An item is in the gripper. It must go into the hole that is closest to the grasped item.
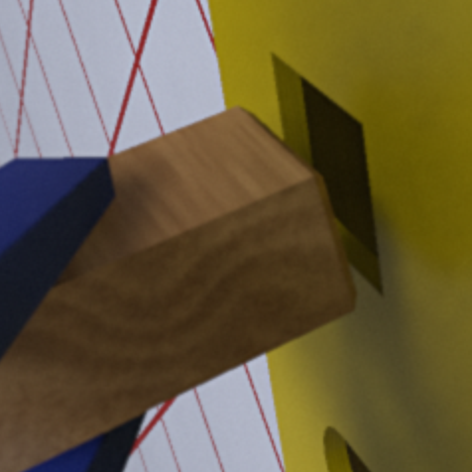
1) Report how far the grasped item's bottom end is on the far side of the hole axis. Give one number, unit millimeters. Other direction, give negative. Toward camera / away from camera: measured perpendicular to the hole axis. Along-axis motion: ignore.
-4.3
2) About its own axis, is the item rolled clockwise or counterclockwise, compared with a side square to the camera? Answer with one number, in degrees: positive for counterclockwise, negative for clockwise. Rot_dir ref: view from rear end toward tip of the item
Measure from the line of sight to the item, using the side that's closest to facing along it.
-29.2
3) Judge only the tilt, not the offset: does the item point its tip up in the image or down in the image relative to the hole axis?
Up
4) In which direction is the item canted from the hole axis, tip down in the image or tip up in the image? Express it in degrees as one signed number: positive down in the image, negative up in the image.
-7.1
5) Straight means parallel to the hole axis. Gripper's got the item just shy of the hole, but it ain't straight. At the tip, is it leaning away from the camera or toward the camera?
Toward
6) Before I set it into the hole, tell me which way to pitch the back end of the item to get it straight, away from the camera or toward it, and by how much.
Toward the camera by 3.8°
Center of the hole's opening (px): [325, 170]
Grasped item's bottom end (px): [304, 200]
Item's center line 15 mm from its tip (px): [106, 286]
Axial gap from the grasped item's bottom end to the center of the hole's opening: 3.6 mm
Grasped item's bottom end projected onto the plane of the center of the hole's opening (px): [348, 187]
